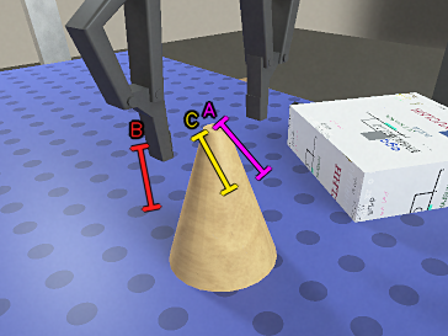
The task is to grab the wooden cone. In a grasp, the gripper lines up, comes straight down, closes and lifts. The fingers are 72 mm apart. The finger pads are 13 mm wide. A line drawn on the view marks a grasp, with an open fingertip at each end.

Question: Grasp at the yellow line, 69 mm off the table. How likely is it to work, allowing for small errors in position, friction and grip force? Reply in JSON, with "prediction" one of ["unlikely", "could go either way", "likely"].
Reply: {"prediction": "likely"}
